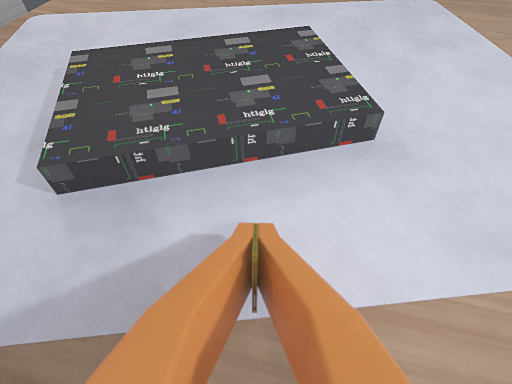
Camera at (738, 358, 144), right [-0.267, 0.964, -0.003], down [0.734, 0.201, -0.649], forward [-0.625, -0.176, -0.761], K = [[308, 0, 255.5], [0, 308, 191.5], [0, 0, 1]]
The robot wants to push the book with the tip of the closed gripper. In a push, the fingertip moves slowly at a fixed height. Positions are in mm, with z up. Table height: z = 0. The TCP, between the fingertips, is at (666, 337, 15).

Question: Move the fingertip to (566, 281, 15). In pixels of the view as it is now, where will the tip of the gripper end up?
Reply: (216, 109)

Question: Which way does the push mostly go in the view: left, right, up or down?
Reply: up

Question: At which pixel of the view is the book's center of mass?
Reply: (210, 91)

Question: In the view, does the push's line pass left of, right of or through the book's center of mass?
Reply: Through it

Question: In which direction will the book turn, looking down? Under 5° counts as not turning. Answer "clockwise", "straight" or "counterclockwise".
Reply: straight
